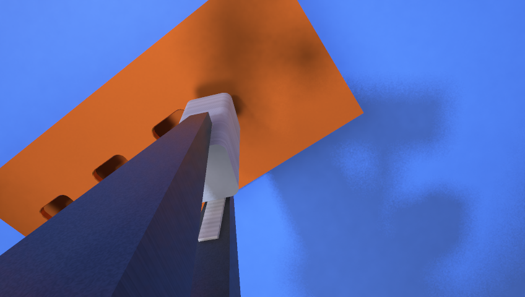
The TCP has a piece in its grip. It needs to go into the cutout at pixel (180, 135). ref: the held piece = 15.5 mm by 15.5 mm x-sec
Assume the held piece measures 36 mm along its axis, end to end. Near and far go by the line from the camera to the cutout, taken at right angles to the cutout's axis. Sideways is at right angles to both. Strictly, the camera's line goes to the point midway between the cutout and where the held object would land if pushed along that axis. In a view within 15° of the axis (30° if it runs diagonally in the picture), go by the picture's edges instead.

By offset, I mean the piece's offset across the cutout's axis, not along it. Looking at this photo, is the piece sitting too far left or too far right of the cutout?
It's sitting too far right.

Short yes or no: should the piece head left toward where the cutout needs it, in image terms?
Yes

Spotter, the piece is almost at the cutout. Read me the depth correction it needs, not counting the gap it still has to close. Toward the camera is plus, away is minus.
-15.2 mm

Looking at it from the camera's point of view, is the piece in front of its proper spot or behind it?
front

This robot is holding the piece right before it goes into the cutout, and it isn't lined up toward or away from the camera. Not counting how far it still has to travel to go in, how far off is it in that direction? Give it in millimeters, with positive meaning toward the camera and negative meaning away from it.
+15.2 mm

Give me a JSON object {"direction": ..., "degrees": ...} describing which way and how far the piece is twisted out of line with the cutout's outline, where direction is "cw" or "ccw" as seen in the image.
{"direction": "cw", "degrees": 22}

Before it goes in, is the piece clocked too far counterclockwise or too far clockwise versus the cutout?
clockwise

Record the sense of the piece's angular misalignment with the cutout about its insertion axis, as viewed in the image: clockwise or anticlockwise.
clockwise
